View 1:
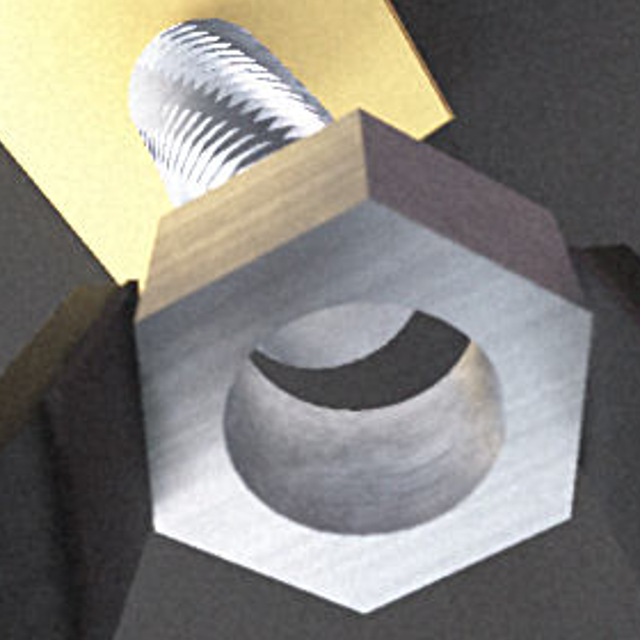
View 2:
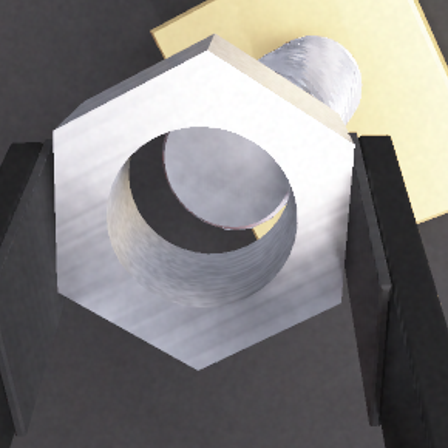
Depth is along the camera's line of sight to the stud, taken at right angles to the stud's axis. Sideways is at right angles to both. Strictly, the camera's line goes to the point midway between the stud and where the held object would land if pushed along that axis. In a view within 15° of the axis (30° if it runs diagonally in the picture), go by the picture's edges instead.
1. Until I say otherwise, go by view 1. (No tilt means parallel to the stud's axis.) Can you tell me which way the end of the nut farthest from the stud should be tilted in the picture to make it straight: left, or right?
Right
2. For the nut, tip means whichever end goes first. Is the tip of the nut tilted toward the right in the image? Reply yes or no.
yes
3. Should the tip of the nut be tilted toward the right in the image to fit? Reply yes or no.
no
